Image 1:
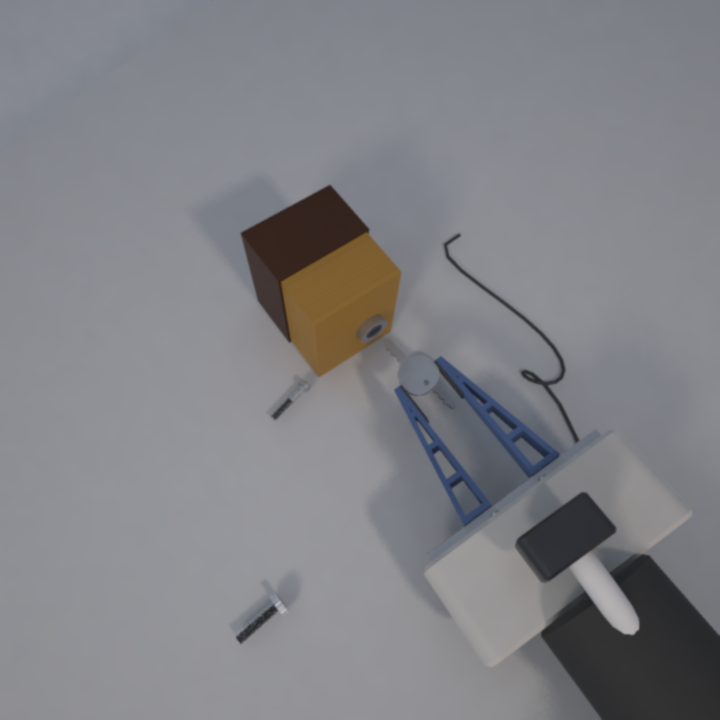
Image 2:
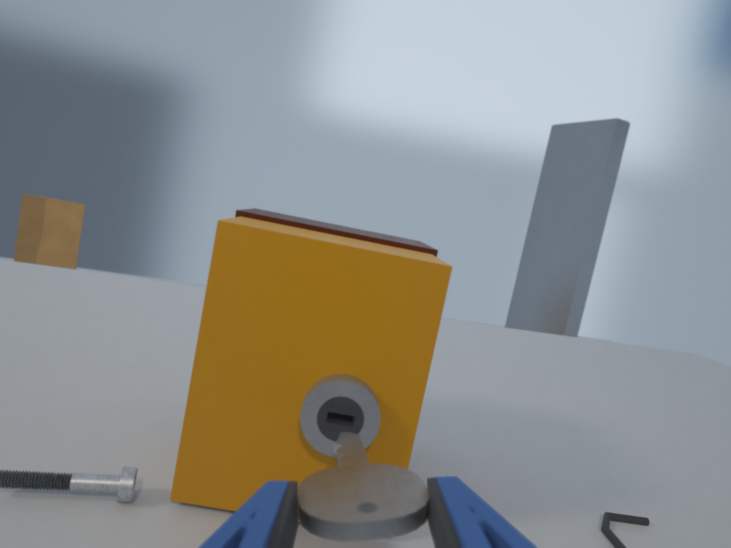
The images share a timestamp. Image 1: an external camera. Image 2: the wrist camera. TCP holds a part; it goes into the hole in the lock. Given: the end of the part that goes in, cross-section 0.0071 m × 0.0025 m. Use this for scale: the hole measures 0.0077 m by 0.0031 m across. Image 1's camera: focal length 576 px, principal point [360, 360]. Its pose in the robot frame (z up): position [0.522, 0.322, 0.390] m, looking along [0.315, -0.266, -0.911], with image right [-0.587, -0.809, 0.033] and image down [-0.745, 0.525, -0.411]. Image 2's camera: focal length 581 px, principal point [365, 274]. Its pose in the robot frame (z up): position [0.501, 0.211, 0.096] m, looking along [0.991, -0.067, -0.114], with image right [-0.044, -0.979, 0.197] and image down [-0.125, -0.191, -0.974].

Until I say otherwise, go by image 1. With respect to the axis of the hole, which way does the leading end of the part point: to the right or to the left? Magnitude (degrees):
5.6 deg left
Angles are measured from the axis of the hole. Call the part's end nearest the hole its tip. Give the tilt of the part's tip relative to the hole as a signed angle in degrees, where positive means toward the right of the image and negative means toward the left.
-5.6°
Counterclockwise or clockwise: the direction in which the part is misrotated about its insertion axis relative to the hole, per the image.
counterclockwise
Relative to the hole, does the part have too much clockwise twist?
No.
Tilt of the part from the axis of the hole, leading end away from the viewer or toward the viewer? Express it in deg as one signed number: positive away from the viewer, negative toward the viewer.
2.6
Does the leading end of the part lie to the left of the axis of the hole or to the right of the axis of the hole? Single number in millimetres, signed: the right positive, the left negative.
0.8
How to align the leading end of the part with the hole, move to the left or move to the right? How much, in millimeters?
0.8 mm left
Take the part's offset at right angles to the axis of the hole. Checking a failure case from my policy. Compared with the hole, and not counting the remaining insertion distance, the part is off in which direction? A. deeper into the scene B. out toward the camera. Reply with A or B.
A
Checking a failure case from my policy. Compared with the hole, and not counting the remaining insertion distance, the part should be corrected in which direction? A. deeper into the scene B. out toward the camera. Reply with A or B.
B
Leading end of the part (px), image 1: [382, 339]
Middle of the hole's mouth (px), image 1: [374, 331]
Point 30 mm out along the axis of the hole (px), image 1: [400, 364]
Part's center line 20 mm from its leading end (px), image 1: [402, 359]
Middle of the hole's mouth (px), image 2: [340, 419]
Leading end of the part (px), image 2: [344, 436]
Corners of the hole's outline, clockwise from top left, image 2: [327, 411], [355, 416], [353, 427], [325, 422]
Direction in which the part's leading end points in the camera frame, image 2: [-0.13, -0.07, 0.99]
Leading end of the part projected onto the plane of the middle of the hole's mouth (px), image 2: [344, 425]
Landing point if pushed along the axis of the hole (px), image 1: [375, 331]
